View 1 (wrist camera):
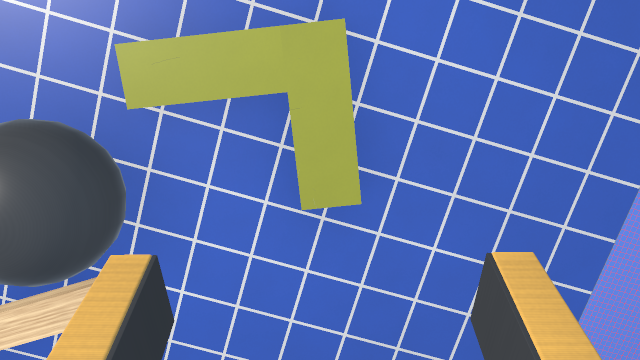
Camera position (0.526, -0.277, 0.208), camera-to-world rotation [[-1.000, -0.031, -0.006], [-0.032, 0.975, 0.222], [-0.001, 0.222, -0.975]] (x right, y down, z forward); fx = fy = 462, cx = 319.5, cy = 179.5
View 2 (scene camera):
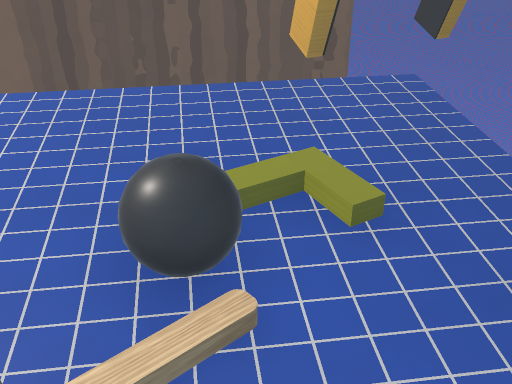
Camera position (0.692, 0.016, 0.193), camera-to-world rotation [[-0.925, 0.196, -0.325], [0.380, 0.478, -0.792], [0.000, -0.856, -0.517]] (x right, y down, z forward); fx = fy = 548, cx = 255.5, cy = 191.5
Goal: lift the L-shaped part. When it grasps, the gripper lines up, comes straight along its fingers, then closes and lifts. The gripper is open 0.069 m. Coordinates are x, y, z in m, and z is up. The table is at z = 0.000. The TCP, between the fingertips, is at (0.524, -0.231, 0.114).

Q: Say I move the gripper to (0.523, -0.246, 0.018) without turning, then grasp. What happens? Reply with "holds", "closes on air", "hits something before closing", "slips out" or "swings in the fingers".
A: holds

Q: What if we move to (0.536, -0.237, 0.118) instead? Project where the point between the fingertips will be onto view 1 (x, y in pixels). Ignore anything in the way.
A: (265, 268)
